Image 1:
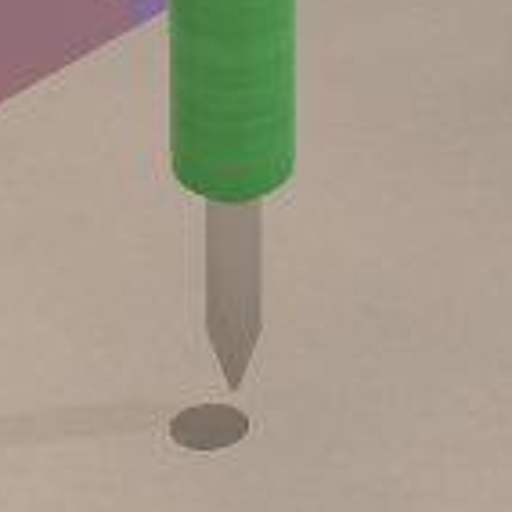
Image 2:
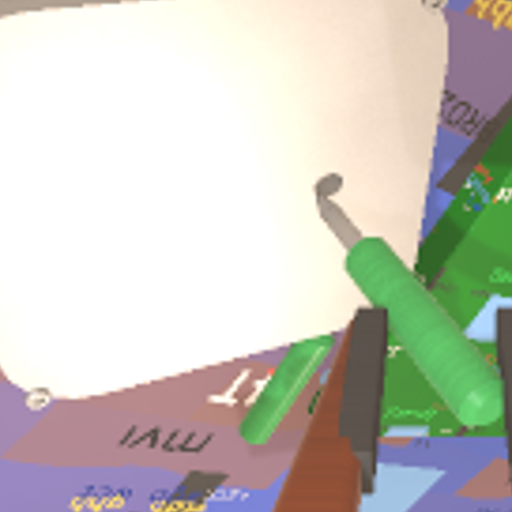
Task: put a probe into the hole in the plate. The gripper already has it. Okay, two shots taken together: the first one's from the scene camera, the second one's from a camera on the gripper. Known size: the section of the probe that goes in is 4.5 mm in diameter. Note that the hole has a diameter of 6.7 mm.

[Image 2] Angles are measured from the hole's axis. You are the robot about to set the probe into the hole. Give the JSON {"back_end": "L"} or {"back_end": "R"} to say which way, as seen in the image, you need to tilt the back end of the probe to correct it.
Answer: {"back_end": "L"}
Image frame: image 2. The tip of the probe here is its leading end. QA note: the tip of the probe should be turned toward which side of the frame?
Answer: Right
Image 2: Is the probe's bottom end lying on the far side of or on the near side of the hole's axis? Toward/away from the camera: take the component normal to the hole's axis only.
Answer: Near side
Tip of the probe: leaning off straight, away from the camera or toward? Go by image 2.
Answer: Away
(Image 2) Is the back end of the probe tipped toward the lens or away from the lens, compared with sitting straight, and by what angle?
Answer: Toward the lens, 6°
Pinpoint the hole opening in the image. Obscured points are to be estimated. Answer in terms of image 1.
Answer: x=208, y=426
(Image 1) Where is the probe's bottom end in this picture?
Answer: x=234, y=388
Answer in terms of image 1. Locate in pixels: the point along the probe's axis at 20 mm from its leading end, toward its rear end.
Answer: x=233, y=207
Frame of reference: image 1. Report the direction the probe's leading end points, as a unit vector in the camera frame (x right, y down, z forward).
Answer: [-0.08, 0.78, 0.62]
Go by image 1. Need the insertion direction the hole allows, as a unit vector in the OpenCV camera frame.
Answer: [-0.01, 0.85, 0.52]
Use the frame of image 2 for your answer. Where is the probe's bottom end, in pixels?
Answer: x=316, y=195
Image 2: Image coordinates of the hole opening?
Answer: x=328, y=185
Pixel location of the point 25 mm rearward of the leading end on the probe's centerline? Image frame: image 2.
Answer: x=366, y=257
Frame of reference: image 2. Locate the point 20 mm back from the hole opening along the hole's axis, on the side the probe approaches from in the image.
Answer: x=363, y=244
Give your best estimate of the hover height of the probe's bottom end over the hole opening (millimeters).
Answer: 1.8
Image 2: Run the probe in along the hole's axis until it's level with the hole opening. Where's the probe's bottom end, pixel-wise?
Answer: x=313, y=190
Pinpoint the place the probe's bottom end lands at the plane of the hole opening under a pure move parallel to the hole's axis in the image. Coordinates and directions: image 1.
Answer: x=235, y=405
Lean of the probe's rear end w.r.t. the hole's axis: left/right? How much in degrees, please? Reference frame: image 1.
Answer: 3 deg right
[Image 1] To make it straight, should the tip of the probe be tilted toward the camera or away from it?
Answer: The tip should be tilted 8° toward the camera.
